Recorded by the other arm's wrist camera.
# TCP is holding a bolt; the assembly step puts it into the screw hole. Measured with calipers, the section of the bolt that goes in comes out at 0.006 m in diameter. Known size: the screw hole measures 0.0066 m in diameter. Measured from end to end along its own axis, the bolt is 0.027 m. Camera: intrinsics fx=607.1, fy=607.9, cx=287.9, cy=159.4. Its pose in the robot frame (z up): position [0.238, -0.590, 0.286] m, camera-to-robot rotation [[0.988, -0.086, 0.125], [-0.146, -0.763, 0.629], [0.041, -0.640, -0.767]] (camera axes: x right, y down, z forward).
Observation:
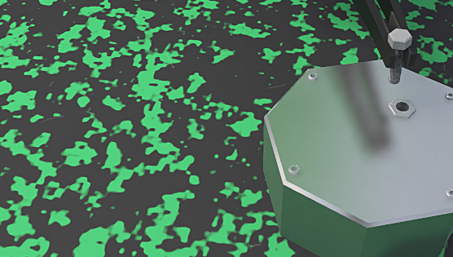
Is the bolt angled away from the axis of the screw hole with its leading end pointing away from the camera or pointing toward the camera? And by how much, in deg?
Toward, 1 degree

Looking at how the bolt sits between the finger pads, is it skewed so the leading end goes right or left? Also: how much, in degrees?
Right, 3 degrees

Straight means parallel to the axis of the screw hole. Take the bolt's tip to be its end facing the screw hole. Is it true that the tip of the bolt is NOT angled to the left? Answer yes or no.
yes

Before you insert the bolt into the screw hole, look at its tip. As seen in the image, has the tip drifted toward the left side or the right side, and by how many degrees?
The right side, 4 degrees

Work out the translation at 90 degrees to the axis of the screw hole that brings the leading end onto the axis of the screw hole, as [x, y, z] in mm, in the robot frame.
[4.7, -6.9, 0.0]

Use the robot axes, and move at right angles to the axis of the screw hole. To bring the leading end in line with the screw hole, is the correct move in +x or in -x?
+x

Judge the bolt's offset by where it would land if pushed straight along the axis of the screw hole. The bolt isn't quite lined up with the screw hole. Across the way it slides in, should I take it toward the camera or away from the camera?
toward

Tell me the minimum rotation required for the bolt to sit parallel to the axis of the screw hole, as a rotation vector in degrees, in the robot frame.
[2, 3, 0]

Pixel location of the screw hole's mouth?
(402, 106)

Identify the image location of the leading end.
(393, 80)

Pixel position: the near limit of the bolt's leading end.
(392, 84)

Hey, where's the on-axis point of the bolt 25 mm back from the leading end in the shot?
(400, 38)

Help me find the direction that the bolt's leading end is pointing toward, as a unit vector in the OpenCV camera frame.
[0.01, 0.66, 0.75]

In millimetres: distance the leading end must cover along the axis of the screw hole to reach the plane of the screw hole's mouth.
11.5 mm

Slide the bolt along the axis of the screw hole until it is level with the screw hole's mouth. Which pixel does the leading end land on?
(389, 97)

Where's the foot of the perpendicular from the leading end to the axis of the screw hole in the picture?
(406, 89)

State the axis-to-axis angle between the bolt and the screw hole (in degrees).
4 degrees
